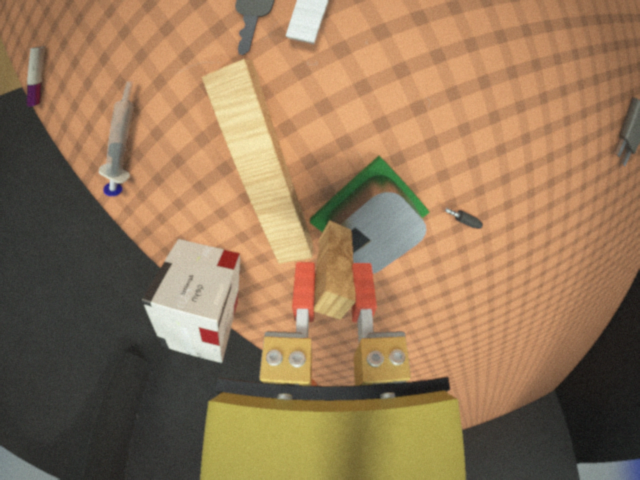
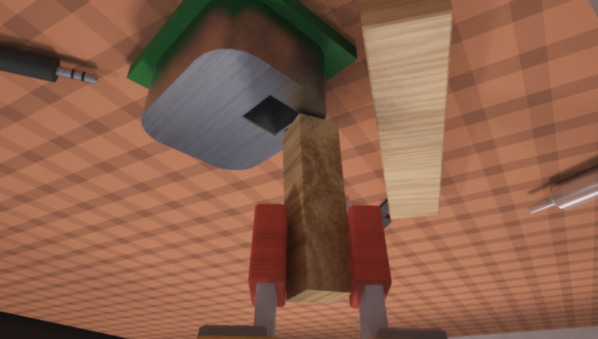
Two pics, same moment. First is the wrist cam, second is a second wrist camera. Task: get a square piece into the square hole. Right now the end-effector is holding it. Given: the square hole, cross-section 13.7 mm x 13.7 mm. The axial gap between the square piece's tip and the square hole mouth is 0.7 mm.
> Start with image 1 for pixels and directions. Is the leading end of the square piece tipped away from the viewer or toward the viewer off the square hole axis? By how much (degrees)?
3° away

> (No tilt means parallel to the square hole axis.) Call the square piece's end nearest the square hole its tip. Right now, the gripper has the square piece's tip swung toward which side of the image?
Right

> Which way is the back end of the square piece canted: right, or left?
It's canted left.

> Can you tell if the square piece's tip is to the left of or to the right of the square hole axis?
Left

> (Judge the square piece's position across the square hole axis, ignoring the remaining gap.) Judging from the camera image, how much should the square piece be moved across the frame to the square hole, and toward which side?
10.8 mm toward the right

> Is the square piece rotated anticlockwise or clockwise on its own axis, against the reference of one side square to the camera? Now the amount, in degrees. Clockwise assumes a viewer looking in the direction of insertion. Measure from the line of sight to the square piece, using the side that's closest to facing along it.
25° clockwise

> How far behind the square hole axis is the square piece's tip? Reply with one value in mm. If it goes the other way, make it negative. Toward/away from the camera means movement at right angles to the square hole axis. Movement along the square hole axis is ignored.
-7.1

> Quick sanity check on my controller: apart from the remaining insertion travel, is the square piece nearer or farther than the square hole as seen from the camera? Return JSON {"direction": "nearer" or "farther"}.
{"direction": "nearer"}

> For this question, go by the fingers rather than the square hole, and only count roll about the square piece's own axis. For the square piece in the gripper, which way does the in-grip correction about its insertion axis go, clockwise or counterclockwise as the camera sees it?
counterclockwise

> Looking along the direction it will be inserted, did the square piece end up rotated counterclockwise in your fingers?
No

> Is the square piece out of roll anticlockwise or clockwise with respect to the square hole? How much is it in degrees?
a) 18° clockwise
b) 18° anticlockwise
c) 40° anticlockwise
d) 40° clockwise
b

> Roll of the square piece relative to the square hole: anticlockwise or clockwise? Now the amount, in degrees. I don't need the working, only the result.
18° anticlockwise
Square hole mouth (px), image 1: (354, 241)
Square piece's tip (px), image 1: (335, 234)
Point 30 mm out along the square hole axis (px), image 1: (359, 277)
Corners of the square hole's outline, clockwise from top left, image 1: (338, 241), (355, 227), (370, 240), (353, 253)
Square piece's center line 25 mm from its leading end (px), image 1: (334, 262)
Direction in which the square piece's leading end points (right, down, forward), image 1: [0.06, -0.57, 0.82]
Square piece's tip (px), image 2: (309, 129)
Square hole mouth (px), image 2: (273, 116)
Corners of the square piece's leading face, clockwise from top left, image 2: (299, 113), (337, 122), (318, 143), (282, 136)
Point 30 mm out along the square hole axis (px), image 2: (268, 201)
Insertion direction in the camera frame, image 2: [0.02, -0.85, 0.53]
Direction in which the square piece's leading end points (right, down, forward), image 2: [-0.03, -0.87, 0.49]
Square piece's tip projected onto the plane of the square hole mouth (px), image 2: (309, 127)
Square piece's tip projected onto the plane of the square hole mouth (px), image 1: (335, 233)
